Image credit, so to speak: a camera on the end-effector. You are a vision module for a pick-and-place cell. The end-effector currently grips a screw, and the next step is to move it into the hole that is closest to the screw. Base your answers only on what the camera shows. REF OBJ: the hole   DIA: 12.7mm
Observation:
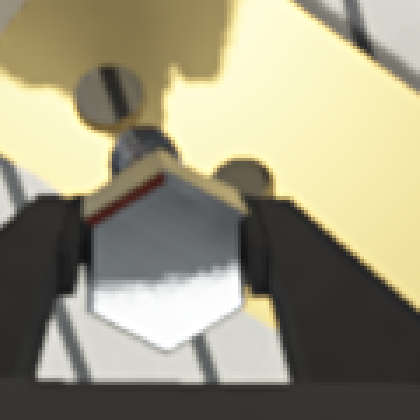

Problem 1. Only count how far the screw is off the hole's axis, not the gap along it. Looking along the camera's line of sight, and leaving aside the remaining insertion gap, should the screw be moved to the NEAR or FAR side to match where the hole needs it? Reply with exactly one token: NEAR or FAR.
NEAR

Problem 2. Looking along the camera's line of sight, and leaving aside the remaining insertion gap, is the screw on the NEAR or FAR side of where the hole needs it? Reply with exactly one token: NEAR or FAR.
FAR

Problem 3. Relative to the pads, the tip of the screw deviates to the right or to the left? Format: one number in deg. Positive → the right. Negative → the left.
-5

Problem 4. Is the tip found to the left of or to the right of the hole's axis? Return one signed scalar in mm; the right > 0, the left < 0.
4.3

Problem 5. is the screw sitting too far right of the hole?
yes

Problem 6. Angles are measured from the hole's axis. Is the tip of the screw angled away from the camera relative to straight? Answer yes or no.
yes
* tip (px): [144, 160]
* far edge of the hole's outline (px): [114, 135]
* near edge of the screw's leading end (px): [139, 124]
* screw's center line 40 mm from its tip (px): [166, 262]
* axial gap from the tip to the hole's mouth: 12.7 mm
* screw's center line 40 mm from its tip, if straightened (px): [171, 308]
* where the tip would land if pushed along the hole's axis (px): [139, 129]
